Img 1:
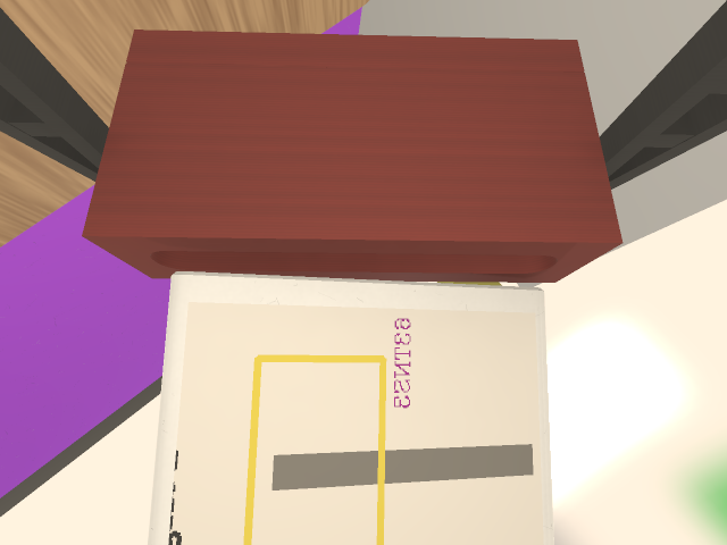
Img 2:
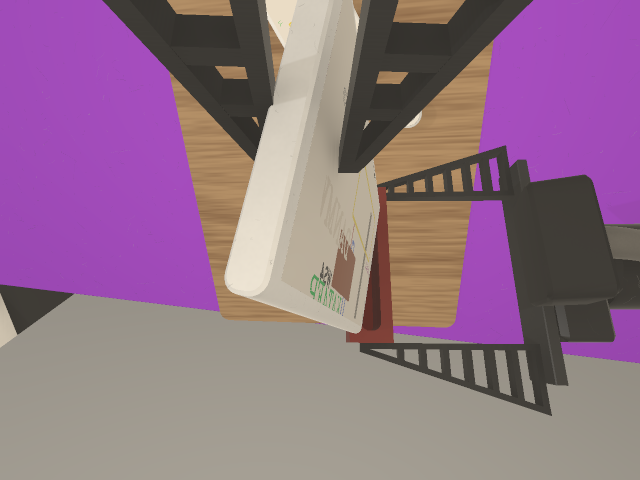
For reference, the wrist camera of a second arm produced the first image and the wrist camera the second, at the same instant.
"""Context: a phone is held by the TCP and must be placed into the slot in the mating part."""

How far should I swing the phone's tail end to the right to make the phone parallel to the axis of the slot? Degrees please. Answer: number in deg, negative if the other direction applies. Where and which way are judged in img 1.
1
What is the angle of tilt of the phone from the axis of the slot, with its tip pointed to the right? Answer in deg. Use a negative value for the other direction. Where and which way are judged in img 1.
1
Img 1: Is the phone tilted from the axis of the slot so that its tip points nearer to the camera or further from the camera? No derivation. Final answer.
Nearer
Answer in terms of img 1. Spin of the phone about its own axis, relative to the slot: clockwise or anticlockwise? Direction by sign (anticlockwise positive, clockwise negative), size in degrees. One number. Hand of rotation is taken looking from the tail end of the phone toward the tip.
-10
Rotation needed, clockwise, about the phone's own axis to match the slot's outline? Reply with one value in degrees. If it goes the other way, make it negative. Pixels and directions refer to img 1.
-10
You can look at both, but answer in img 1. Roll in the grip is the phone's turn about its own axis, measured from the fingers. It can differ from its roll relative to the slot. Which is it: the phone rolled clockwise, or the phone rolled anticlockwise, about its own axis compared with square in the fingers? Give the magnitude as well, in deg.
Clockwise, 11 deg
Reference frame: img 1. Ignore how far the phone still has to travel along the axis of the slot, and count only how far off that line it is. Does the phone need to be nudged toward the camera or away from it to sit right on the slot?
Toward it
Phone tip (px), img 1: (373, 281)
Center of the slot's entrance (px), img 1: (355, 263)
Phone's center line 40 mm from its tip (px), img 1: (368, 512)
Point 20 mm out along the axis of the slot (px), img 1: (354, 377)
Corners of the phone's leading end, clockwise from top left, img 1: (175, 270), (543, 287), (525, 290), (184, 275)
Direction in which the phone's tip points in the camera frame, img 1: [0.02, -0.99, 0.13]
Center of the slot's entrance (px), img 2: (368, 259)
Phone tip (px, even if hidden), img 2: (364, 264)
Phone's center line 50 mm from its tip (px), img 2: (352, 234)
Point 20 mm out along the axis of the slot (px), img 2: (373, 250)
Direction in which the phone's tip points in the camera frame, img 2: [0.21, 0.30, 0.93]
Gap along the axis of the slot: 3 mm
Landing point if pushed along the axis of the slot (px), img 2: (363, 265)
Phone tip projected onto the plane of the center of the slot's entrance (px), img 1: (373, 268)
